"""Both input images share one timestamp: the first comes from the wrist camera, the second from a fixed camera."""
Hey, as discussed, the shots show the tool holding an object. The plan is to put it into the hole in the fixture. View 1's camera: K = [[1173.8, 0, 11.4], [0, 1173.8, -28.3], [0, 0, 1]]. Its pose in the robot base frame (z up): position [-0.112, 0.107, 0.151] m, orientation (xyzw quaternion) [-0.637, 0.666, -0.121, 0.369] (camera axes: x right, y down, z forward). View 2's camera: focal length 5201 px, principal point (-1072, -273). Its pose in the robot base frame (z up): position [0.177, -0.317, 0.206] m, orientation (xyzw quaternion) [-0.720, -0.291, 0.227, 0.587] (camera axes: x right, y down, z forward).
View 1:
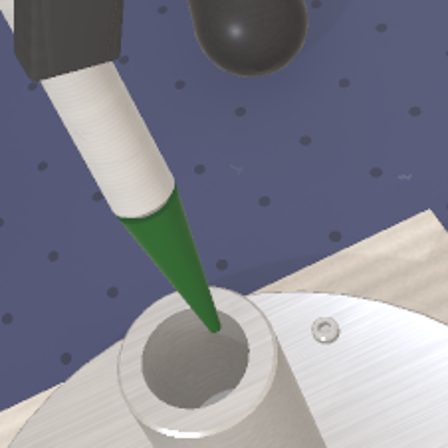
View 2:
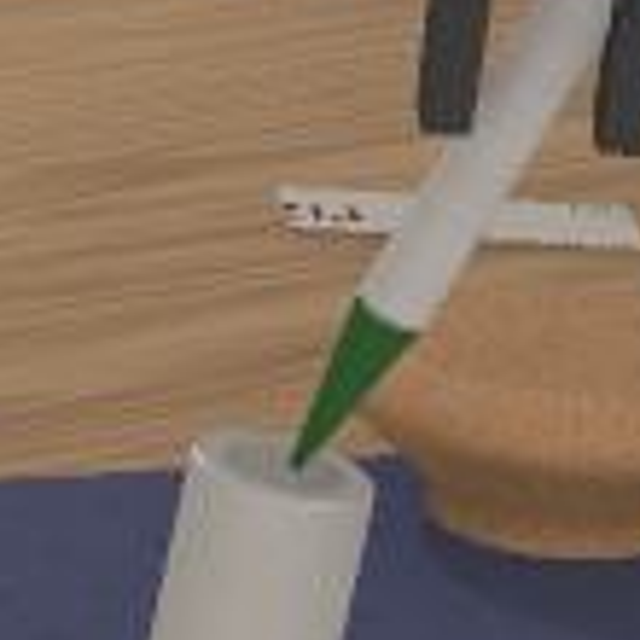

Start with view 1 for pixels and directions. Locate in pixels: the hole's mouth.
(194, 356)
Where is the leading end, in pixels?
(215, 328)
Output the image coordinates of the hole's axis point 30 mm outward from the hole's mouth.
(104, 190)
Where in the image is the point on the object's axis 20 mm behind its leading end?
(139, 187)
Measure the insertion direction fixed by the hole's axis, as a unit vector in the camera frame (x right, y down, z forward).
[0.37, 0.71, 0.59]
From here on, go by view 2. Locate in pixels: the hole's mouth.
(284, 466)
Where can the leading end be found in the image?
(294, 466)
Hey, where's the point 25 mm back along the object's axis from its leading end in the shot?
(422, 258)
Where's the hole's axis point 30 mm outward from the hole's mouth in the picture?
(348, 184)
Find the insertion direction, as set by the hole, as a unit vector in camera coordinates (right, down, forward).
[-0.14, 0.96, 0.25]
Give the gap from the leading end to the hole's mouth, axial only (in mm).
1.5
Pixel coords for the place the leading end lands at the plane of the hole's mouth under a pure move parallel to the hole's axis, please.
(291, 480)
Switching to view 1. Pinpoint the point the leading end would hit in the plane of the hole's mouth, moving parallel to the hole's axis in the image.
(219, 335)
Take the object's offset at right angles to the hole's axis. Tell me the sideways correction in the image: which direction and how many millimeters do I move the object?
Left, 3.4 mm
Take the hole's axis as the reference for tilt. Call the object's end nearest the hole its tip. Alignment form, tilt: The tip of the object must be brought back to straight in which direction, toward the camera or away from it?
The tip must be brought back 17° away from the camera.
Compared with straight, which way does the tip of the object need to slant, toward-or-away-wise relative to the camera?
Away from the camera
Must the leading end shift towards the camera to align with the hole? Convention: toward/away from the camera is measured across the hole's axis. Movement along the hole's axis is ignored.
Yes
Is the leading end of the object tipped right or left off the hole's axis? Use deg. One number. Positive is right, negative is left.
1
